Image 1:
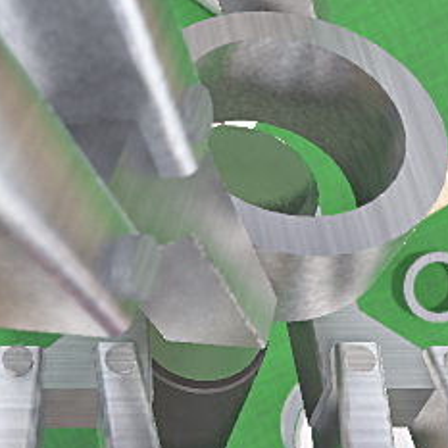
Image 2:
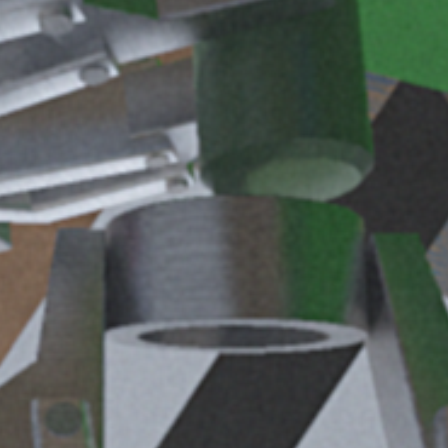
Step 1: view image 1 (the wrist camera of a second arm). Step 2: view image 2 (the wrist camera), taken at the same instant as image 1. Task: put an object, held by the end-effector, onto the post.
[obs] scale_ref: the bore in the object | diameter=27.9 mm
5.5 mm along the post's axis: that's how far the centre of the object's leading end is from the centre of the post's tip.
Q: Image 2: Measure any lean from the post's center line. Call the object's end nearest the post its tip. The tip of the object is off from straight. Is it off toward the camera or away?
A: toward
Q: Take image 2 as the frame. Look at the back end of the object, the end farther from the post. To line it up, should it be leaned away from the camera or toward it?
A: Toward it
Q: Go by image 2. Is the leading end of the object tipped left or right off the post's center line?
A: right
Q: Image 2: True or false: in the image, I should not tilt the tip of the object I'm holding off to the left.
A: False
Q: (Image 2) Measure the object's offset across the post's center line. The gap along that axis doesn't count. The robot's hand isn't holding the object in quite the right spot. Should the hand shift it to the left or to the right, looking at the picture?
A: It should shift it to the right.
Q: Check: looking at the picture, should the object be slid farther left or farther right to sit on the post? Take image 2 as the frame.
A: Farther right
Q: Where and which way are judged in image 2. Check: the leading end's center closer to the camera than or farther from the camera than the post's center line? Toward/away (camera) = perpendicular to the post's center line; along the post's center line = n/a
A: farther
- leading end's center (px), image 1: (256, 198)
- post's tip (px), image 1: (237, 176)
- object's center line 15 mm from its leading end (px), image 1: (285, 127)
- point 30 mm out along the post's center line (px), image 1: (278, 13)
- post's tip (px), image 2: (285, 184)
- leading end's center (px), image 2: (231, 228)
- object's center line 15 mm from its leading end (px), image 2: (232, 328)
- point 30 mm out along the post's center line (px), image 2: (300, 389)
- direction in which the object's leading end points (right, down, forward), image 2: [0.02, -0.98, 0.18]
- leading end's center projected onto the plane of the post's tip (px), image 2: (229, 193)
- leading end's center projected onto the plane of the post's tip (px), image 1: (249, 222)
